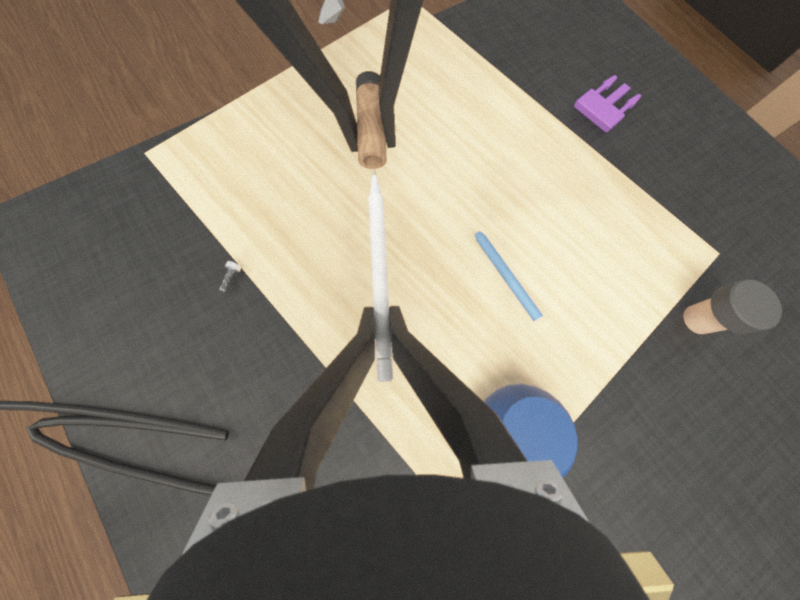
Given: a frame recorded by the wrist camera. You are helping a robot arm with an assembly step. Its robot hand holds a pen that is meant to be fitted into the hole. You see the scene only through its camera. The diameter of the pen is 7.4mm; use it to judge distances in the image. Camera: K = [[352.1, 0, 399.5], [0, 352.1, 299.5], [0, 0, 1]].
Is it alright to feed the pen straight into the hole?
Yes. It's lined up and straight, so slide it straight in.
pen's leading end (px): [374, 169]
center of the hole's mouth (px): [372, 160]
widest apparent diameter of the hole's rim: 19 px
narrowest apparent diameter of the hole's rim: 11 px
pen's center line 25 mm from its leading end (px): [376, 213]
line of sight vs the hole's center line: 56°
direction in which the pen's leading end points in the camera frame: [-0.06, -0.98, 0.21]
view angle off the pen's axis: 58°
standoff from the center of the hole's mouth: 4.9 mm
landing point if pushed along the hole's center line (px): [373, 161]
